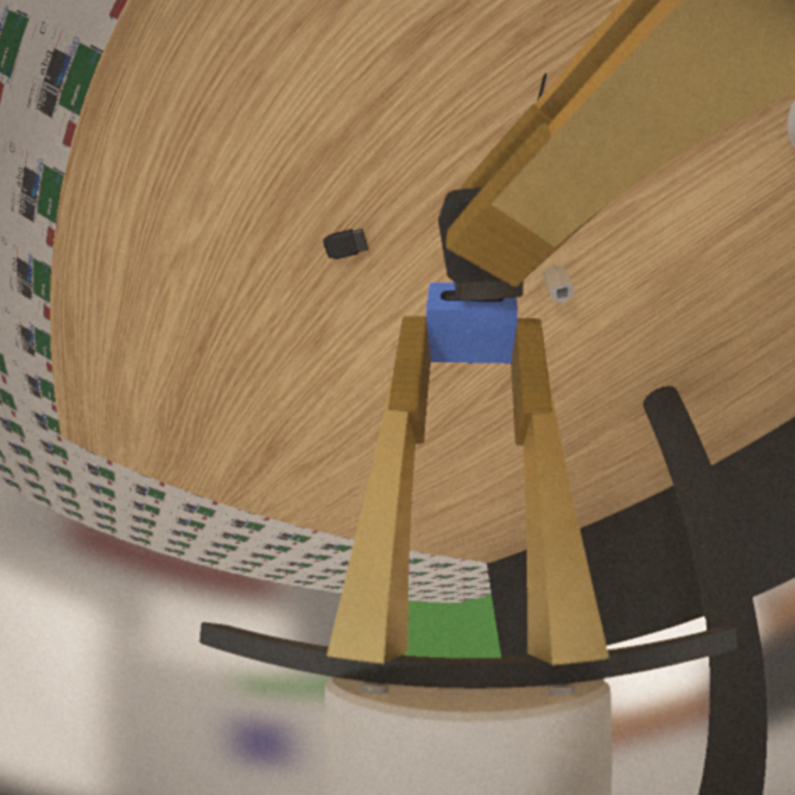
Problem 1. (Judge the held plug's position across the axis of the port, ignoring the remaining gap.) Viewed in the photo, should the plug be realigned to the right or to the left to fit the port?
Left

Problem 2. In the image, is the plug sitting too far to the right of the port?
Yes

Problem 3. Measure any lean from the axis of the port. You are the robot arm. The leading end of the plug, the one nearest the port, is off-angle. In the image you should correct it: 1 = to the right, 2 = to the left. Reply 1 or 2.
2

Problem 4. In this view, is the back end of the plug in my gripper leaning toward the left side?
Yes

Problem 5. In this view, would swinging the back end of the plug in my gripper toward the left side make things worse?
Yes

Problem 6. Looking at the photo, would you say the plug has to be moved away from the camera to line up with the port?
Yes
